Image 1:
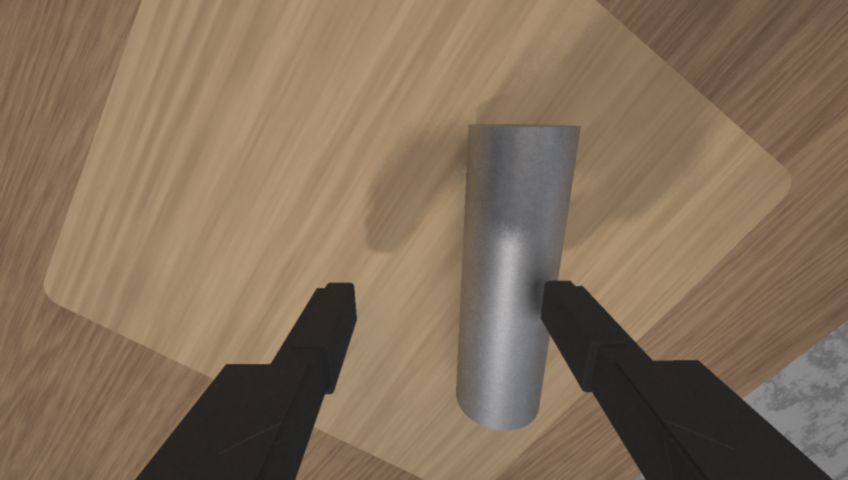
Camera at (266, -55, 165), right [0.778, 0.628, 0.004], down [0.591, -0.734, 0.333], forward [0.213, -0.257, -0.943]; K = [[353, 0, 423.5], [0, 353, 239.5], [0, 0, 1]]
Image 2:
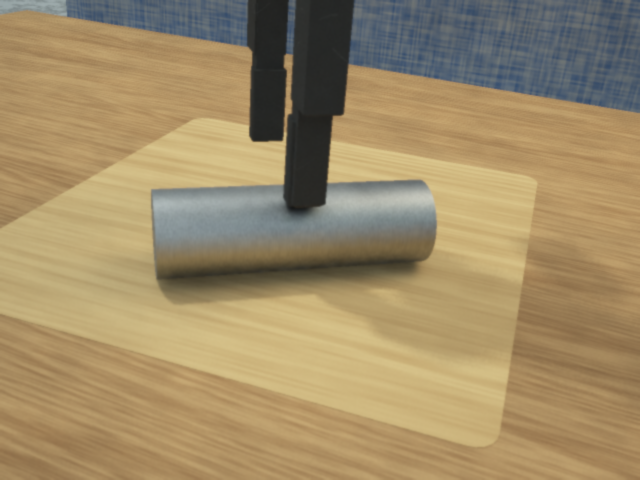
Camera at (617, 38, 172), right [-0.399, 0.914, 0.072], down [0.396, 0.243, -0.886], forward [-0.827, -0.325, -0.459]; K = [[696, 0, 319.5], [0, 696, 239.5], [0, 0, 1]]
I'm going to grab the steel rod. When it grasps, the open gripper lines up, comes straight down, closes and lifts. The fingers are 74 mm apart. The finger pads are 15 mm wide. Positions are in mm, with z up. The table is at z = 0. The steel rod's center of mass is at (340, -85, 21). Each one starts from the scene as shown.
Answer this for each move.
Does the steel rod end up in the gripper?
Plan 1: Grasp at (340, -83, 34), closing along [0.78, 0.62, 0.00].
No
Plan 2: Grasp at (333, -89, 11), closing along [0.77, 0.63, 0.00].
Yes
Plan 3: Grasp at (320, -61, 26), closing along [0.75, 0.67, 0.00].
No
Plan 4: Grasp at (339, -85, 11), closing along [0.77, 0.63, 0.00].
Yes
